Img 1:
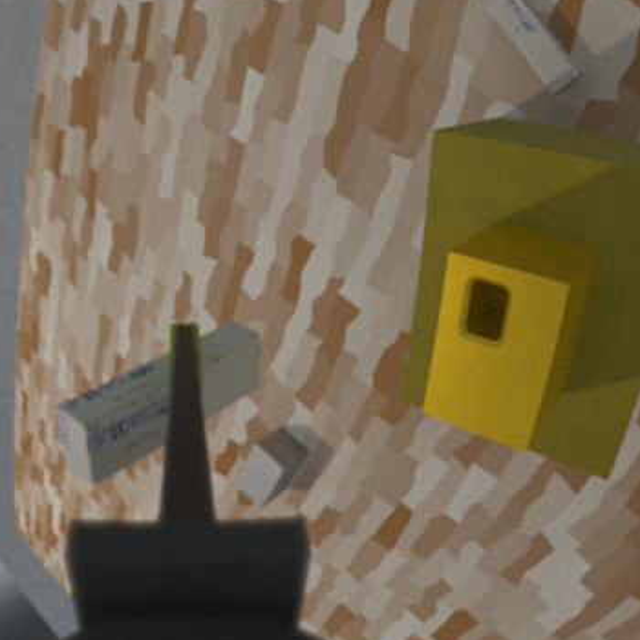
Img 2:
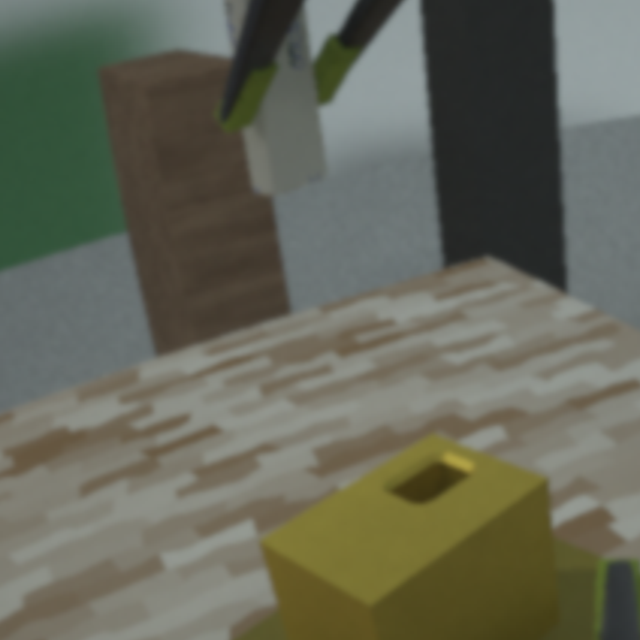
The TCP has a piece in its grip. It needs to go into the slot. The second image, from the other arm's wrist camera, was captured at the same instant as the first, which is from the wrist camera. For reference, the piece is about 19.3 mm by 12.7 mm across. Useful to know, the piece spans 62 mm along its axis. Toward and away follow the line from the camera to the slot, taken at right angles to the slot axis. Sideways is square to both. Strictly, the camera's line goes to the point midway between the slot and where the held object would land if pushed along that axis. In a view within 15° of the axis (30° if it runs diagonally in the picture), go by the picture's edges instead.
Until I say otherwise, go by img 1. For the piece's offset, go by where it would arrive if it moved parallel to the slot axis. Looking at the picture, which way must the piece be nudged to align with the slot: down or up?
Down
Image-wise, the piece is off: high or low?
High
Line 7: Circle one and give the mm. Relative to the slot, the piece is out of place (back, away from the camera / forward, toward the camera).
Back, away from the camera, 30 mm
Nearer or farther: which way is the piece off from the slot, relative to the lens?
Farther
